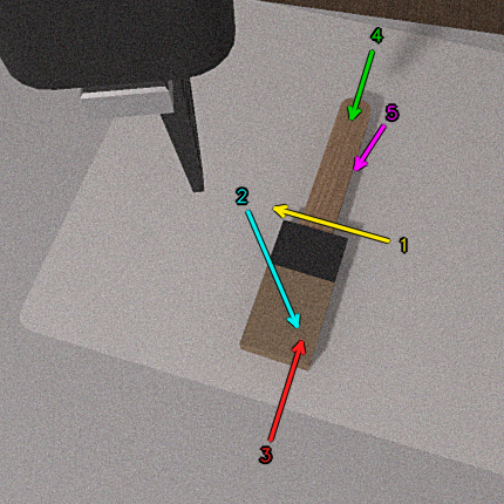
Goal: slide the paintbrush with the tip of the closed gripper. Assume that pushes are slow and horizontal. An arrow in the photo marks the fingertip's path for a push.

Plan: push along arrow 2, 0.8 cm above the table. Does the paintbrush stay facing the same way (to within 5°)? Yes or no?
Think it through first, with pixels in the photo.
The push goes from (248, 211) to (296, 325).
In the photo, it goes mostly down.
The center of mass is at (313, 237).
The push's line passes left of the center of mass.
Pushing down, left of the center of mass, turns it counterclockwise.
Answer: No
